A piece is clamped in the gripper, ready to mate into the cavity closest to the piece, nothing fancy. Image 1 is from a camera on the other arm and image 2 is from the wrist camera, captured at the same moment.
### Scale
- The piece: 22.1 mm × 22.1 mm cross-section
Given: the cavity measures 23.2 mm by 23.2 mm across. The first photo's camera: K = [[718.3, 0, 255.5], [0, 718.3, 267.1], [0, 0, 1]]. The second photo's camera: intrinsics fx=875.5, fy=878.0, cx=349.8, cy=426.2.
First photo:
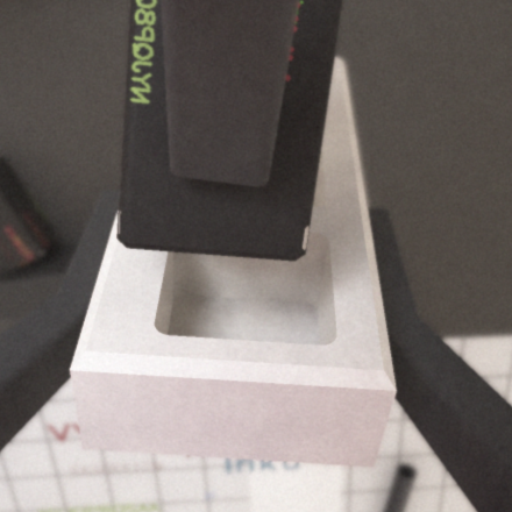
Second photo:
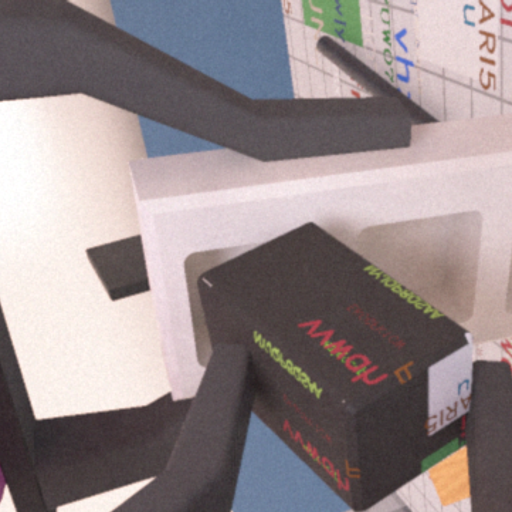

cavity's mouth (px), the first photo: [248, 279]
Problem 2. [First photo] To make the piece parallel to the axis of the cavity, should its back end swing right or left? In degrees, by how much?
left, 3 deg
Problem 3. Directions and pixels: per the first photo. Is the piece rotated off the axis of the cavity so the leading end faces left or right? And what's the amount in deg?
left, 3 deg
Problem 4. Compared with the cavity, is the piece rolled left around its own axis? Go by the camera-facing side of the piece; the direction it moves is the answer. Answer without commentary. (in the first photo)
no
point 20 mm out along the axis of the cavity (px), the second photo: [284, 369]
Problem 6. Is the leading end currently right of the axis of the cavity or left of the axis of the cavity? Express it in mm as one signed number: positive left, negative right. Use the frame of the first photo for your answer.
5.6
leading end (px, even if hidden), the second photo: [263, 301]
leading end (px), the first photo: [208, 229]
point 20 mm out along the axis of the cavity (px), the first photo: [258, 152]
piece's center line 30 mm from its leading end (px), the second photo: [380, 398]
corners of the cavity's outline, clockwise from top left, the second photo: [182, 254], [320, 233], [323, 347], [198, 369]
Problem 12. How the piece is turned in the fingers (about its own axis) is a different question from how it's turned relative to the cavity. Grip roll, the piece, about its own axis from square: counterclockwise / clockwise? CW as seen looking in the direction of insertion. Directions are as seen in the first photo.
counterclockwise
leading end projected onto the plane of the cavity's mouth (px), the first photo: [207, 278]
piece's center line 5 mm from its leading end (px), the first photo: [212, 191]
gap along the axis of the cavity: 8.4 mm
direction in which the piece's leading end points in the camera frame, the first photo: [-0.12, 0.94, 0.33]
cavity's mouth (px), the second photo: [257, 303]
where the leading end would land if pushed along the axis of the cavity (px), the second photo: [252, 275]
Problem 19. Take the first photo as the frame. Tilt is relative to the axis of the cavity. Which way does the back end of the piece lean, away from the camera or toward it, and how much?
Away from the camera, 21 degrees.
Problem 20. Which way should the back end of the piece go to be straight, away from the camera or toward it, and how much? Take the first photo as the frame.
Toward the camera, 21 degrees.
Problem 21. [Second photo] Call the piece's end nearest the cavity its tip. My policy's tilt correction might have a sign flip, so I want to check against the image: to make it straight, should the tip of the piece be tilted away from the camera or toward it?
The tip should be tilted away from the camera.
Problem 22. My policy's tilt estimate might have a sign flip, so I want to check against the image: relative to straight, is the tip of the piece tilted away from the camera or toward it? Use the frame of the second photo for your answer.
The tip is tilted toward the camera.
